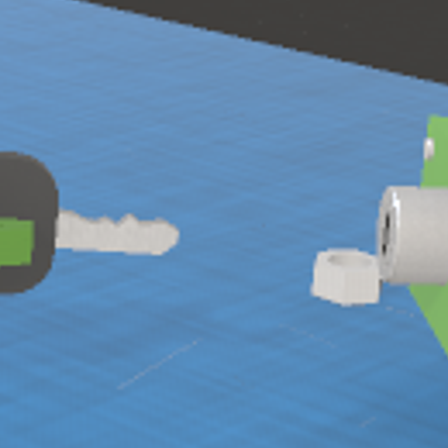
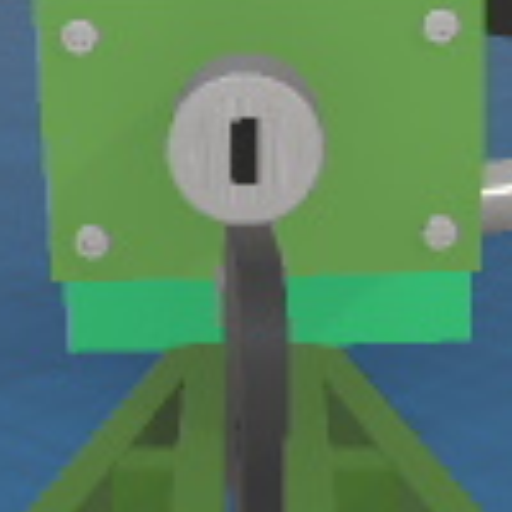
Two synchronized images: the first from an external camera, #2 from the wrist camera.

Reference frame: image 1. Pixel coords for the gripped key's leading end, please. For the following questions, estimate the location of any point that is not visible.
[177, 235]
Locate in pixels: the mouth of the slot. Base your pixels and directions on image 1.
[386, 234]
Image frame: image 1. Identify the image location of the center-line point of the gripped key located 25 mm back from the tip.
[48, 226]
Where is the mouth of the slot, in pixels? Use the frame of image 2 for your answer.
[244, 151]
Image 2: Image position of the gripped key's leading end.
[229, 278]
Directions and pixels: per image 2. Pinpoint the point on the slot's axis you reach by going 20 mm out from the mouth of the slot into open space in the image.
[243, 199]
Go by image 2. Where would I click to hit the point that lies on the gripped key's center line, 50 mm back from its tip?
[265, 453]
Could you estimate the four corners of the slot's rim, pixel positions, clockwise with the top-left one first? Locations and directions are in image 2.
[229, 119], [257, 118], [259, 184], [231, 184]
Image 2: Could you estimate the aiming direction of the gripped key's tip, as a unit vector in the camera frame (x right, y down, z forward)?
[-0.07, -0.28, 0.96]
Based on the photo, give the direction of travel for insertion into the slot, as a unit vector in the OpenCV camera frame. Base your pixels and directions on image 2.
[0.00, -0.34, 0.94]
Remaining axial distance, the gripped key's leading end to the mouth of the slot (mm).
41 mm
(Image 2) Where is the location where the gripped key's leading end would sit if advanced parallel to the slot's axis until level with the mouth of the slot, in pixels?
[233, 169]
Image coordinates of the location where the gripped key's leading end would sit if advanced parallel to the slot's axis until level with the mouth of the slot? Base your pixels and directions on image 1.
[383, 242]
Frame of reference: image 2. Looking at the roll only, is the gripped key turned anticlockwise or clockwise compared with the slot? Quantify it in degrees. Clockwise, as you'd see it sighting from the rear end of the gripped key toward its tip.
clockwise, 2 degrees
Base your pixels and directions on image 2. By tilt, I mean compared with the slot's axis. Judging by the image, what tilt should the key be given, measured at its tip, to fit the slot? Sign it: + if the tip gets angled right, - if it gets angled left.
4°
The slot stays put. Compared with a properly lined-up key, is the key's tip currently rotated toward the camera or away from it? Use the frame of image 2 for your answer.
The tip is rotated 3° away from the camera.
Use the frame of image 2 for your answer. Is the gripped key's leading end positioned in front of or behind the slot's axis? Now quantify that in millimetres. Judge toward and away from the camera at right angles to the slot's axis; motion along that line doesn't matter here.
behind, 2 mm
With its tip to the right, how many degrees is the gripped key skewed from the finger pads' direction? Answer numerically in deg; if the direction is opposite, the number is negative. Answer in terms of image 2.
-4
